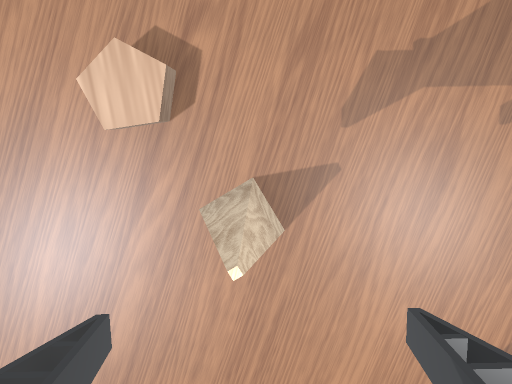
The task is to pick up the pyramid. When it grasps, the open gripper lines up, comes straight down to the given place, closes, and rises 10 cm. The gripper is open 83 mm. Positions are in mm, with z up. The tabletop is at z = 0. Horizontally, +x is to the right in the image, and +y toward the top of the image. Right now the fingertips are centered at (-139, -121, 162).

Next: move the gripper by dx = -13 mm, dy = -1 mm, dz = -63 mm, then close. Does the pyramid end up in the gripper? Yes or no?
No
